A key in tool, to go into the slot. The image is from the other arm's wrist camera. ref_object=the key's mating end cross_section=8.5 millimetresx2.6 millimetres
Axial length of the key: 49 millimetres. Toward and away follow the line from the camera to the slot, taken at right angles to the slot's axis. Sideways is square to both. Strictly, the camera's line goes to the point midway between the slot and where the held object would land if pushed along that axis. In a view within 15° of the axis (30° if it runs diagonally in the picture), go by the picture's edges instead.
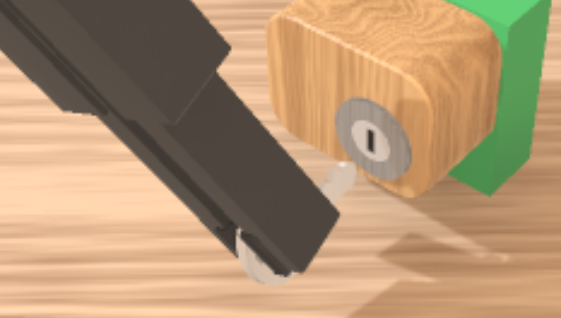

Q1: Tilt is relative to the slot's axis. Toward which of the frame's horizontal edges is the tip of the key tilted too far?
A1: Toward the top edge

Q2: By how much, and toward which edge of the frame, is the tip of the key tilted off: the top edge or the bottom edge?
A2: 2° toward the top edge

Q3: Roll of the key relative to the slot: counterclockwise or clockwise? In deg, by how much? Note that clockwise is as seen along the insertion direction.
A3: Unclear from this view: somewhere between 12° counterclockwise and 46° counterclockwise. I'd look again from closer, or from another side.

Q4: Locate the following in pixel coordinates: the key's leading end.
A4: (352, 165)

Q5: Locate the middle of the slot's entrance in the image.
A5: (370, 141)

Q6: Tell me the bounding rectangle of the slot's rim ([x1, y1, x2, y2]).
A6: [366, 127, 374, 153]

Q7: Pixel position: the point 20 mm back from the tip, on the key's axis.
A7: (311, 204)

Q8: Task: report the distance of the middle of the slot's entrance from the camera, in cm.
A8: 34.4 cm

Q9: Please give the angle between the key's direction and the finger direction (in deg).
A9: 73

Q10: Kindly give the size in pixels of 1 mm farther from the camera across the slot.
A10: 1.9

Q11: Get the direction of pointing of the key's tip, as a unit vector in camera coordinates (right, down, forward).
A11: [0.60, -0.53, 0.61]

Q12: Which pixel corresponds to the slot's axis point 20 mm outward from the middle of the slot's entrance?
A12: (328, 177)

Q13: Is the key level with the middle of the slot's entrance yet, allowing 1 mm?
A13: no

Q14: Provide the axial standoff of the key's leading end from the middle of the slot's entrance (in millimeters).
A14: 9.1

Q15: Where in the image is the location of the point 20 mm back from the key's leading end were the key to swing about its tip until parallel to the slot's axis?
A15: (308, 203)

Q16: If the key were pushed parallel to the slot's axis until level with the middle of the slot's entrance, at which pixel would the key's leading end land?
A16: (370, 149)
